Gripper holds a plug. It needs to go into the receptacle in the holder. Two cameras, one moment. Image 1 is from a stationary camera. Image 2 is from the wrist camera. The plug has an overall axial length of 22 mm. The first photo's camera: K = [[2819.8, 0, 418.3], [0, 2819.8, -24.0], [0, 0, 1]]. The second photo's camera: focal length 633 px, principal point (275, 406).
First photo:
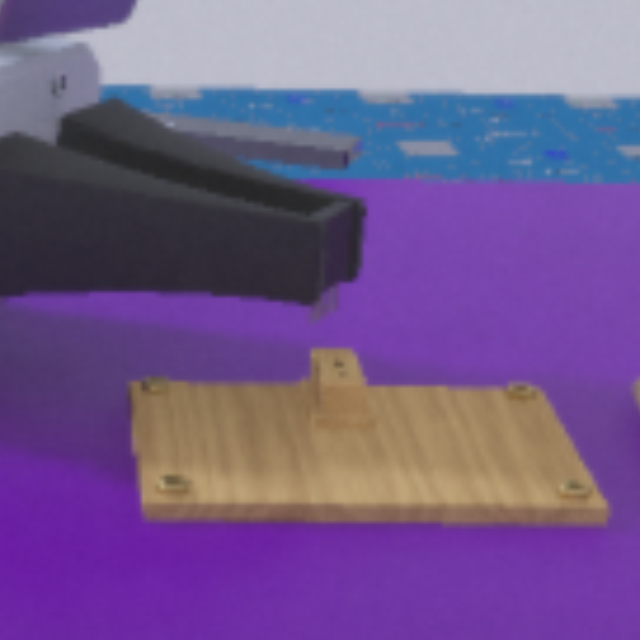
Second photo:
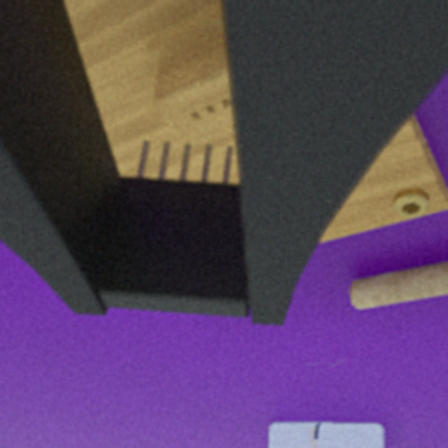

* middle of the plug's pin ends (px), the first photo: (322, 316)
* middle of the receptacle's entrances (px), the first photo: (338, 364)
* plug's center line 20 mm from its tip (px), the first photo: (328, 220)
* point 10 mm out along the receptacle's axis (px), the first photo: (341, 316)
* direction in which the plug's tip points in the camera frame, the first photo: [-0.07, 0.98, 0.18]
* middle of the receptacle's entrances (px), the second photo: (234, 100)
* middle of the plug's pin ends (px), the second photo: (198, 146)
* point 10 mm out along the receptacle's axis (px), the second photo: (226, 162)
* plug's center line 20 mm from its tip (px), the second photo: (176, 290)
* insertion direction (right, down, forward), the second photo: [0.07, -0.94, 0.34]
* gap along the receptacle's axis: 10 mm
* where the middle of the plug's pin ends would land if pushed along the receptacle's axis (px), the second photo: (208, 81)
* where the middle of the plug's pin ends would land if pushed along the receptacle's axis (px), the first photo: (319, 366)
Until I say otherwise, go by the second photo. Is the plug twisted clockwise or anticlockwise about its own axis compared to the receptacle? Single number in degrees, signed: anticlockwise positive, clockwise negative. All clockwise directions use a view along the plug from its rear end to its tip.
-30
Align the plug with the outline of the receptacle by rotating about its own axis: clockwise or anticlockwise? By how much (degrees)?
anticlockwise, 30 degrees
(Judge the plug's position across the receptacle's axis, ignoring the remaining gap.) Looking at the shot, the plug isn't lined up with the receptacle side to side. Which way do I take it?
Right
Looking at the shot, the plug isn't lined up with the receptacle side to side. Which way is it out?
Left
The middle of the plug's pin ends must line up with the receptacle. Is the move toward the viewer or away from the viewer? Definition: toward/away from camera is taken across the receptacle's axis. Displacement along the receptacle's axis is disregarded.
away
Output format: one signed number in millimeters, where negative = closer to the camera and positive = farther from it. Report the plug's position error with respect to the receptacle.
-2
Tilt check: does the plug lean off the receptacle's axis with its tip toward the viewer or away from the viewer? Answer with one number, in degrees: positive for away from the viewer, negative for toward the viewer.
0
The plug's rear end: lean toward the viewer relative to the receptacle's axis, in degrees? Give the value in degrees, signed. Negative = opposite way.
0
